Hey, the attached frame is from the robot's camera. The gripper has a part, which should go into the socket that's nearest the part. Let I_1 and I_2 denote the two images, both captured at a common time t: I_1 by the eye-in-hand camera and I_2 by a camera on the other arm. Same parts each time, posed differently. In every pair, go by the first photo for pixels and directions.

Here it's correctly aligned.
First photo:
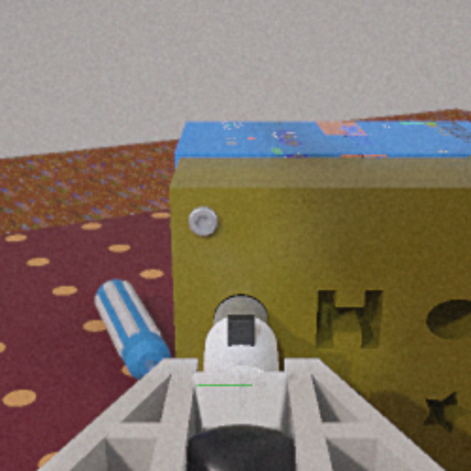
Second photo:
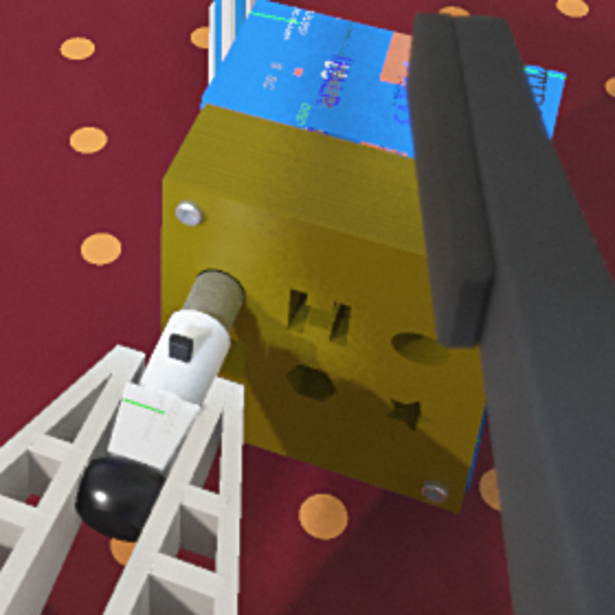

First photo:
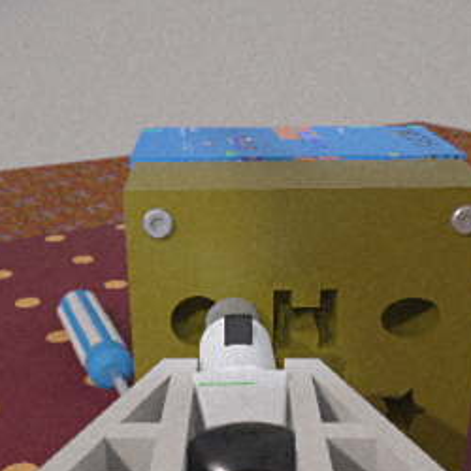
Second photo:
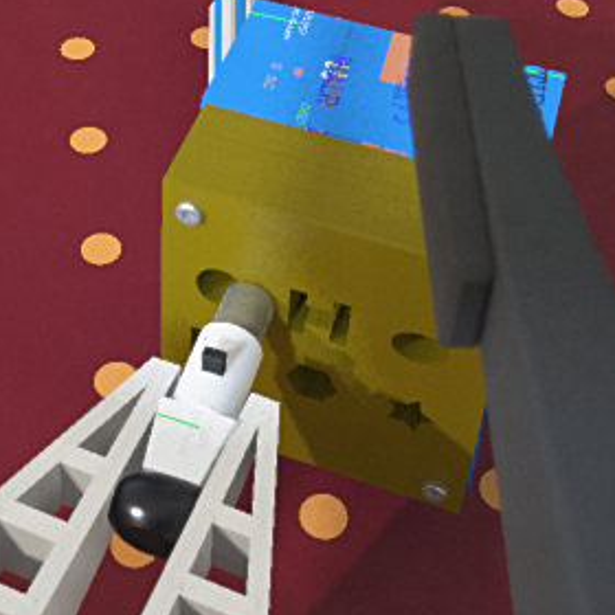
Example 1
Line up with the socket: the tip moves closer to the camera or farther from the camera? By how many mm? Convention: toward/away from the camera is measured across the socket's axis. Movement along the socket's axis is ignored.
0 mm
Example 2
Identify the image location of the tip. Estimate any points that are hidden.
(232, 321)
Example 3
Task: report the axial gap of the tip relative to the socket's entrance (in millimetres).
1 mm

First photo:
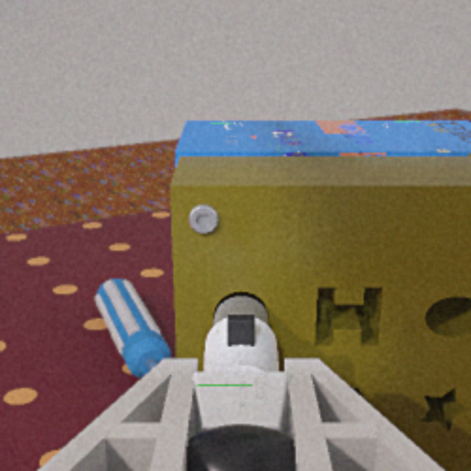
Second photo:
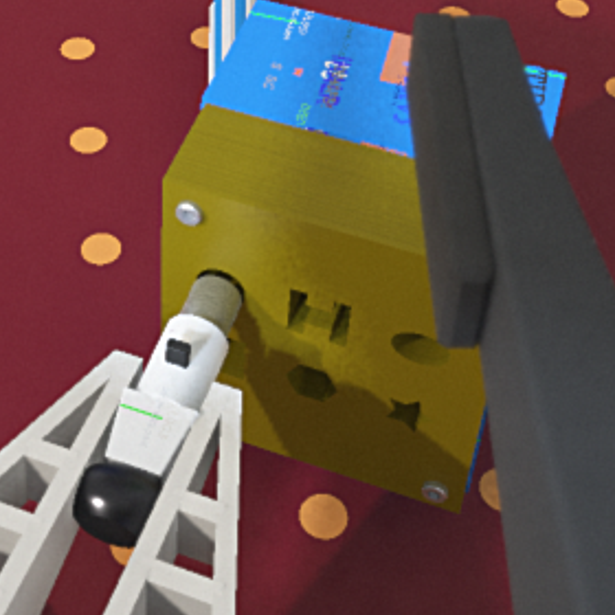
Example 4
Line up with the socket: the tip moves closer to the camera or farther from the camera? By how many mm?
0 mm
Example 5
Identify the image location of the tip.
(241, 320)
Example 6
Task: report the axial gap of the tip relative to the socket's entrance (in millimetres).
1 mm
